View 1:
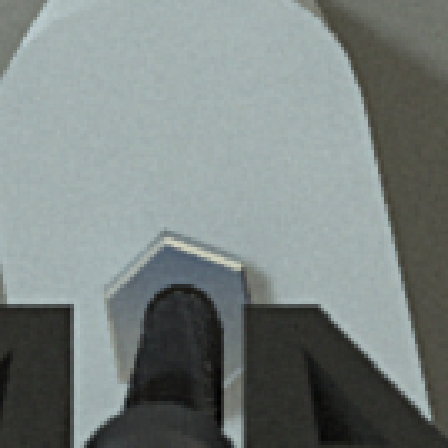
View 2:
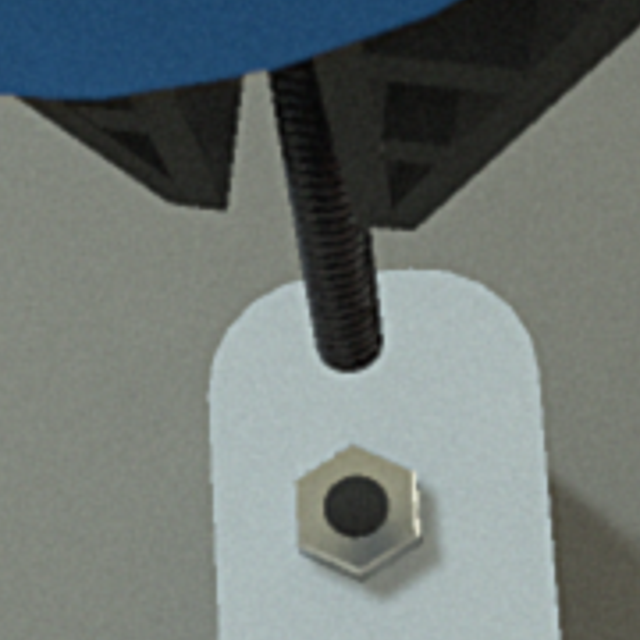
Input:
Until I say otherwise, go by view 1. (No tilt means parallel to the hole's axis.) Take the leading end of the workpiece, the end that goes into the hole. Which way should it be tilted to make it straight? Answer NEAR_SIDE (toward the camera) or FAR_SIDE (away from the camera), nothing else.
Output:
NEAR_SIDE

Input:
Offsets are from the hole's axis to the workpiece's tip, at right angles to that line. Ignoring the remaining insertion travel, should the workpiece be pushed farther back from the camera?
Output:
Yes.

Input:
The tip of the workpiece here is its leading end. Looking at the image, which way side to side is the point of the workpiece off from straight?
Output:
Right
